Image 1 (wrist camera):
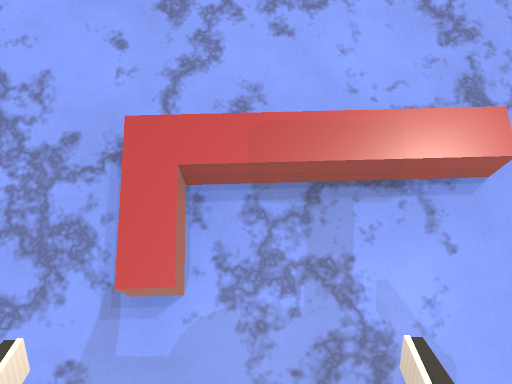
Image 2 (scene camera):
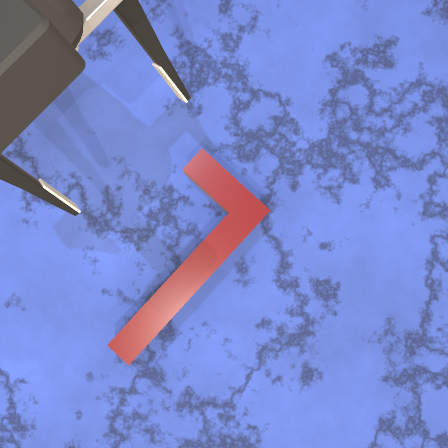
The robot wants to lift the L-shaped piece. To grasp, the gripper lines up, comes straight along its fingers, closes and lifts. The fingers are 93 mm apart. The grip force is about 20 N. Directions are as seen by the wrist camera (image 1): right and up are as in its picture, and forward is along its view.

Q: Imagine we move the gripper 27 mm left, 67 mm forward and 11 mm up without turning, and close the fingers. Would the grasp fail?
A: No

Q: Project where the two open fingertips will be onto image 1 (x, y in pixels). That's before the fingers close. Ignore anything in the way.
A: [36, 268] and [279, 266]
